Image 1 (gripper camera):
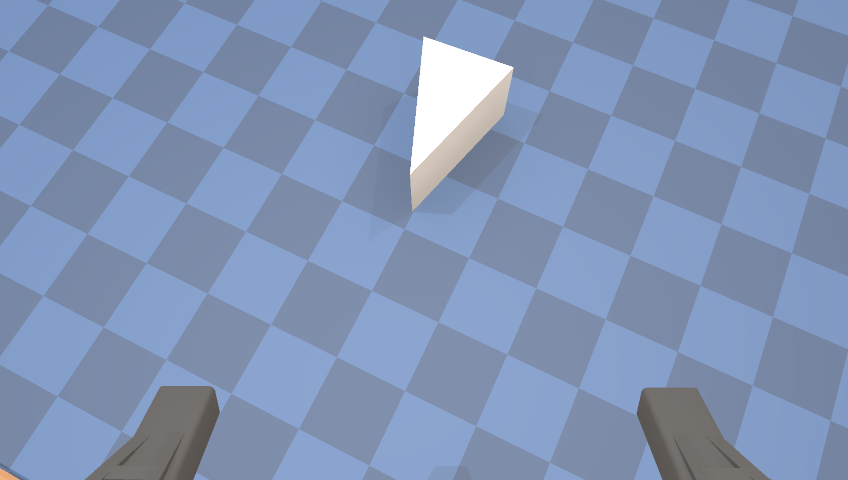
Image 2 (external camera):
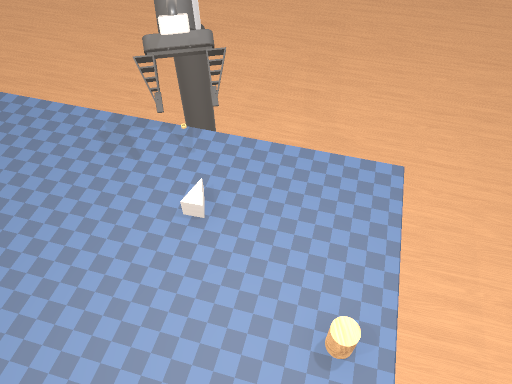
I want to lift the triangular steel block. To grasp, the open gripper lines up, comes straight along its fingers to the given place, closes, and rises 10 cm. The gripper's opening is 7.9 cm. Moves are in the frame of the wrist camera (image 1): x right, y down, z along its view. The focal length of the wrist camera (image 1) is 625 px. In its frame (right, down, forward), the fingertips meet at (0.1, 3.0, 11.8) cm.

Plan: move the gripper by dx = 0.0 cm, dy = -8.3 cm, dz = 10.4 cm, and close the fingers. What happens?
The fingers miss it, and close on air.
